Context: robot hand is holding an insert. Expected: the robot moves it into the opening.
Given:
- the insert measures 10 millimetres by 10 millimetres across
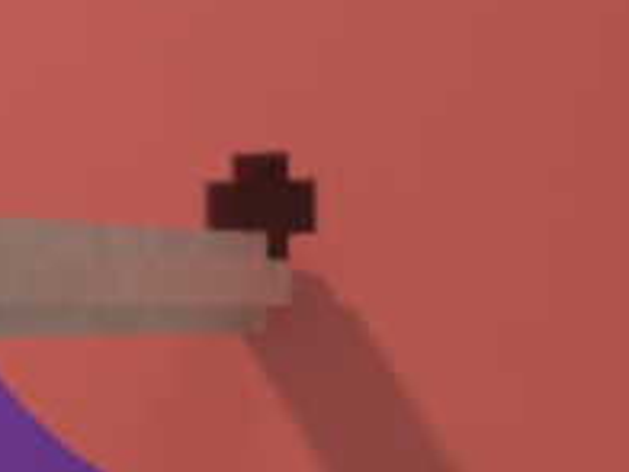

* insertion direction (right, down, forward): [0.36, -0.04, 0.93]
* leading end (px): (246, 283)
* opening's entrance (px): (260, 208)

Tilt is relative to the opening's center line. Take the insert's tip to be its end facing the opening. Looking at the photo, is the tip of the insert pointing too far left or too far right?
It's pointing too far right.
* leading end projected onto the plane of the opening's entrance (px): (255, 282)
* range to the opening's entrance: 19.6 cm
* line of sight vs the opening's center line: 10°
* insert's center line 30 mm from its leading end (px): (77, 279)
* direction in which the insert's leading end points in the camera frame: [0.66, -0.02, 0.76]
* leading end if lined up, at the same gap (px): (252, 206)

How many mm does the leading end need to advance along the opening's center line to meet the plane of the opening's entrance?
Can't tell exactly when looking along the axis: about 0 to 20 mm. A side view would help.

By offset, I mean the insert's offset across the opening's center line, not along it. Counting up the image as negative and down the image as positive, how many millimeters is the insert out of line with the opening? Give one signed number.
+7.7 mm
